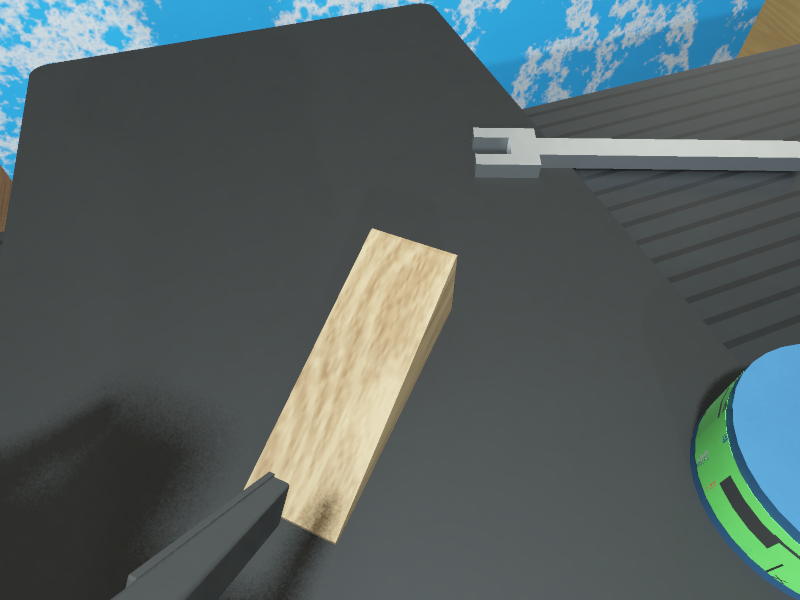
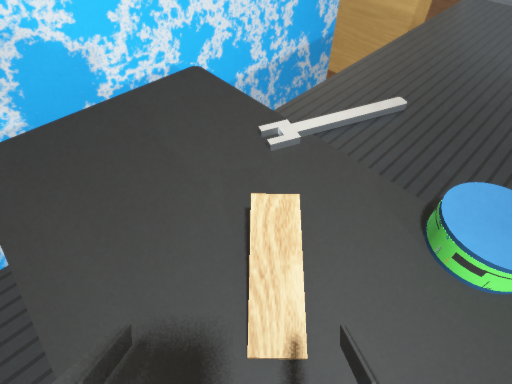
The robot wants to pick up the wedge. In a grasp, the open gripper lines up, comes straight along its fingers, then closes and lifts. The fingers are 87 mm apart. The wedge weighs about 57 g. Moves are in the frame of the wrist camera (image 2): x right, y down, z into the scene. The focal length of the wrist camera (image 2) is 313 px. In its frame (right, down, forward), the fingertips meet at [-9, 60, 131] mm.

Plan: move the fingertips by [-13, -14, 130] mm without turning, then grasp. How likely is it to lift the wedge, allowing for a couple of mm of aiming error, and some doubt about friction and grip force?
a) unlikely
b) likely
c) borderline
a

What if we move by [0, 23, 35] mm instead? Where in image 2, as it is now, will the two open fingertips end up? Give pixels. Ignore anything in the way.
[157, 347] and [322, 348]

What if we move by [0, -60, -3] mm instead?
[129, 191] and [341, 191]

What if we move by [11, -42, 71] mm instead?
[192, 220] and [327, 219]

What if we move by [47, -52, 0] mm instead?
[245, 210] and [453, 209]

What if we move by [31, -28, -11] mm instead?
[201, 274] and [428, 274]

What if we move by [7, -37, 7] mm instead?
[153, 242] and [350, 242]

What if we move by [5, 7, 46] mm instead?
[172, 310] and [326, 310]
